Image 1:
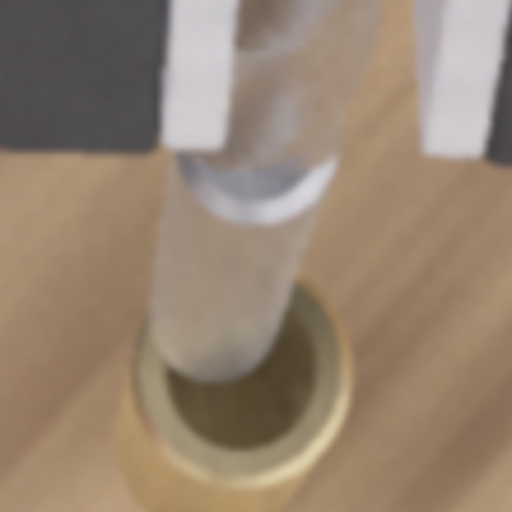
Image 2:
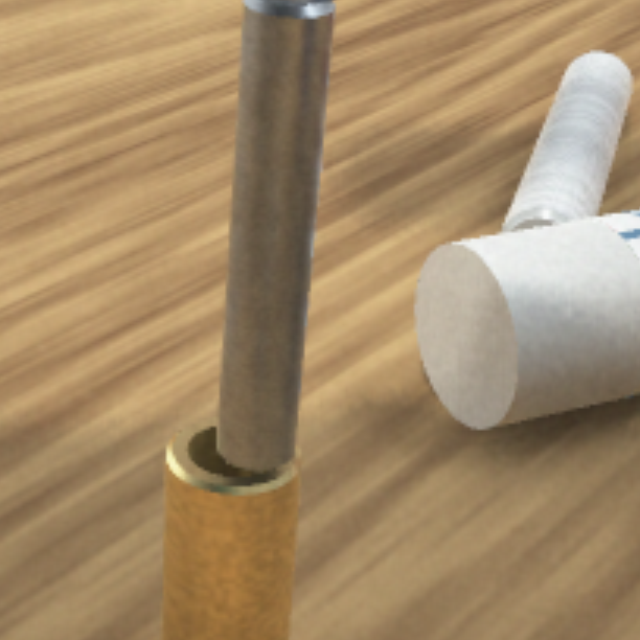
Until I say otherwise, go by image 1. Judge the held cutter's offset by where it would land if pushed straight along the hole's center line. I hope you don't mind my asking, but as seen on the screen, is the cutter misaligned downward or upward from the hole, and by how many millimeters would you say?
Upward, 2 mm
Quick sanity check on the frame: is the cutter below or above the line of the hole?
Above
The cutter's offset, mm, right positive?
-1 mm
